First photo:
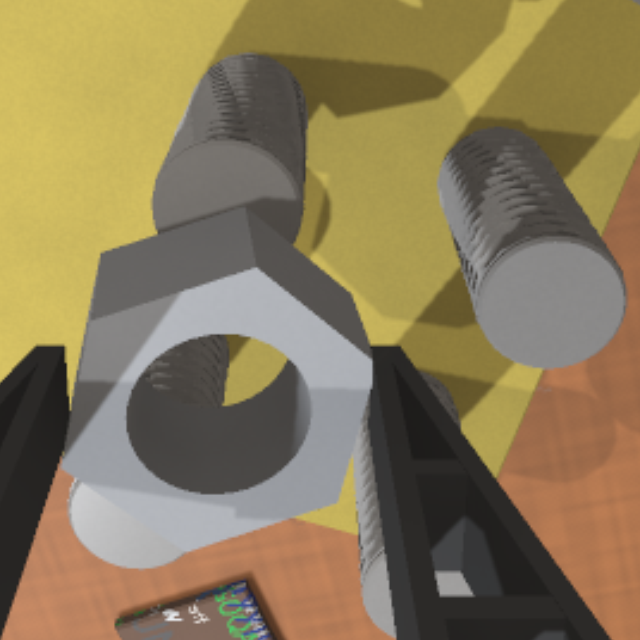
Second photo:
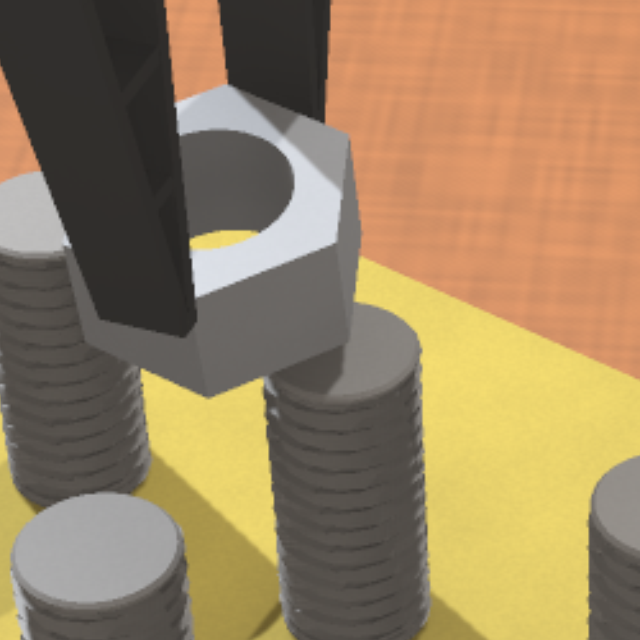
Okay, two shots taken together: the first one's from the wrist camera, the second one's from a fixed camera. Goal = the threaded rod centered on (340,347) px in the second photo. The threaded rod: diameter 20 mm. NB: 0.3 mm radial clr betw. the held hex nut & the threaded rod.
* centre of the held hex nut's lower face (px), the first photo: (213, 337)
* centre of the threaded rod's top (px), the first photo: (226, 212)
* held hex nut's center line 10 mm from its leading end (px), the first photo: (216, 381)
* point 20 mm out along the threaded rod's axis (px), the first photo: (210, 287)
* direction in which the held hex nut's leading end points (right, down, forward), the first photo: [-0.11, -0.29, 0.95]
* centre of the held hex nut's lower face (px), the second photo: (226, 289)
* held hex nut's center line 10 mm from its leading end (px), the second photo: (215, 230)
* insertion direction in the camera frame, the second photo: [0.00, 0.77, 0.63]
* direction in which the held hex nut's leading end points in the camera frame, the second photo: [0.05, 0.68, 0.73]
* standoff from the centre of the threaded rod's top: 4 mm
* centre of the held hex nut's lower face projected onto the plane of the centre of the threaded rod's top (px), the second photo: (228, 313)
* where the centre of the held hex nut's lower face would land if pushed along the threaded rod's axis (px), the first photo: (216, 322)
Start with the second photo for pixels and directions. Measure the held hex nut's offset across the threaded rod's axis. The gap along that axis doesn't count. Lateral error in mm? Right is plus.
-13 mm
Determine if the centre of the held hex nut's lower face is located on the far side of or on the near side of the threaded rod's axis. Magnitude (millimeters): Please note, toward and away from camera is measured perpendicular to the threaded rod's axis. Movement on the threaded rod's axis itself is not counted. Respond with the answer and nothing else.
8 mm to the far side
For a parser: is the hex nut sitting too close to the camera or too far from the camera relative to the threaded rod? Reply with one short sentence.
It is too far from the camera.
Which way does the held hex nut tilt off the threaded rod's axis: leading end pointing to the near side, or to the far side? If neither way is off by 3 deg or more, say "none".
far side
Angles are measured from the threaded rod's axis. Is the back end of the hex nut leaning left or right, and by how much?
Left, 3°
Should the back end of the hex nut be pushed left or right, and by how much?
Right, 3°
